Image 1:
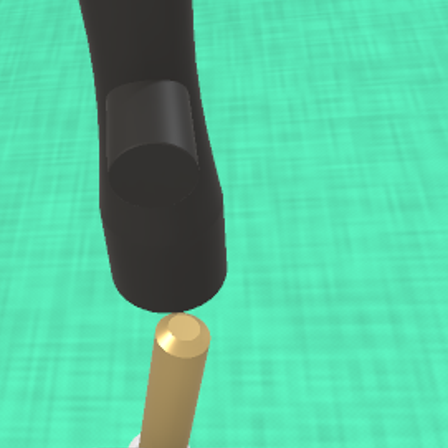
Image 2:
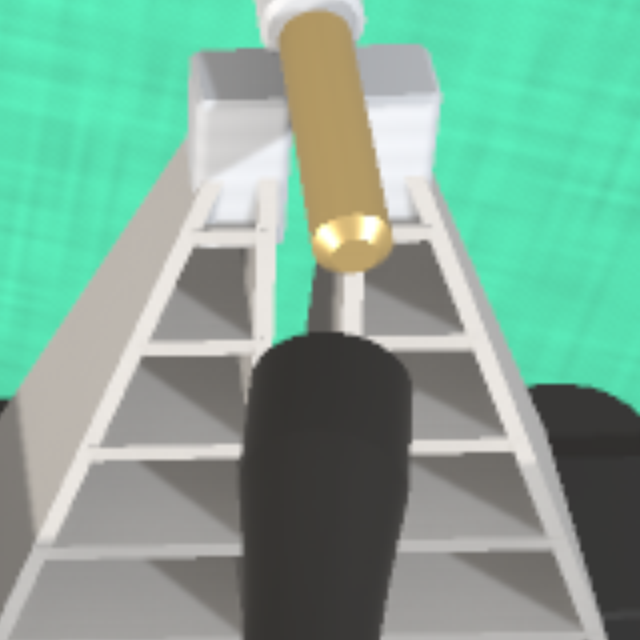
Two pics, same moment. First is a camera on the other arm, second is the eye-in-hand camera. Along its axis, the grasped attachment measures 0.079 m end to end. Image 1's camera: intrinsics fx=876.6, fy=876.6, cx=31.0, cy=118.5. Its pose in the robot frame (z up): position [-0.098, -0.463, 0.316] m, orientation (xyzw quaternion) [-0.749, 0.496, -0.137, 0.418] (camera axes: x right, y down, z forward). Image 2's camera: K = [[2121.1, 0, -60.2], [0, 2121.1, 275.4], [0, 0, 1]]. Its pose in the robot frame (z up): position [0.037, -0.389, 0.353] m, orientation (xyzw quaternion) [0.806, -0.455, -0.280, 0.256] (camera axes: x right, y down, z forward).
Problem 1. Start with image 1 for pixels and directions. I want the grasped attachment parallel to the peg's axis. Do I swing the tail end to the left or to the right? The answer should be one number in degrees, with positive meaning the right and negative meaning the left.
10

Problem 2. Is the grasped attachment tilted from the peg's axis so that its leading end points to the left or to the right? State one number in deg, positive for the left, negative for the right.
-10

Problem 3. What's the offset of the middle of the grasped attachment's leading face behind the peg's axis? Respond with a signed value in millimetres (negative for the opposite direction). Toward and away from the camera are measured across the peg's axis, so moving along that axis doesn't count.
-2.1

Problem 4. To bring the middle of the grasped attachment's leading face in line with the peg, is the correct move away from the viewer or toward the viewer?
away
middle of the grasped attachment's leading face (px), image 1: [168, 269]
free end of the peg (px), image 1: [184, 327]
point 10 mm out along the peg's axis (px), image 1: [195, 262]
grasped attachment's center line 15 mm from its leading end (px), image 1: [153, 147]
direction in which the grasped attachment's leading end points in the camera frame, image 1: [0.18, 0.76, 0.62]
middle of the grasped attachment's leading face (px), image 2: [330, 386]
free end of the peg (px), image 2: [354, 256]
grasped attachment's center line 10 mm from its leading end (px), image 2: [321, 501]
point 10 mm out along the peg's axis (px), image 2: [374, 362]
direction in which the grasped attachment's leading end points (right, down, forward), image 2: [0.19, -0.68, 0.71]
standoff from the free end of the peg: 10.7 mm
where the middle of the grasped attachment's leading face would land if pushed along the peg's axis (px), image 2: [312, 272]
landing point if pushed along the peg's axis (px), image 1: [158, 339]
